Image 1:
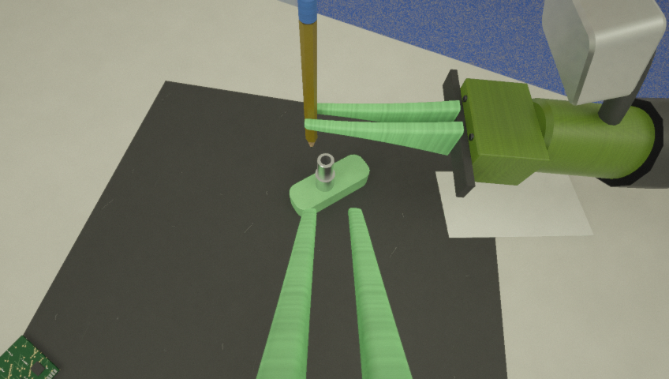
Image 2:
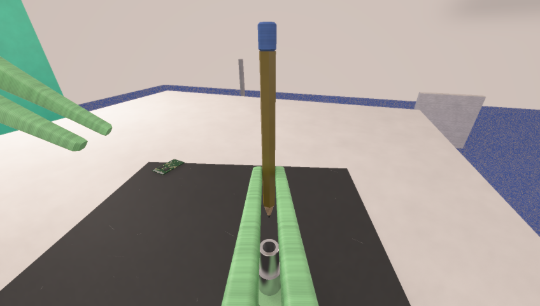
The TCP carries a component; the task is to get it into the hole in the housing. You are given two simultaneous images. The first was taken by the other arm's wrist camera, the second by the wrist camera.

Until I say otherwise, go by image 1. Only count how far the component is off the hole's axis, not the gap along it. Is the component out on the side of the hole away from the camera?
Yes
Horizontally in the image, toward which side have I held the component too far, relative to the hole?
The left.
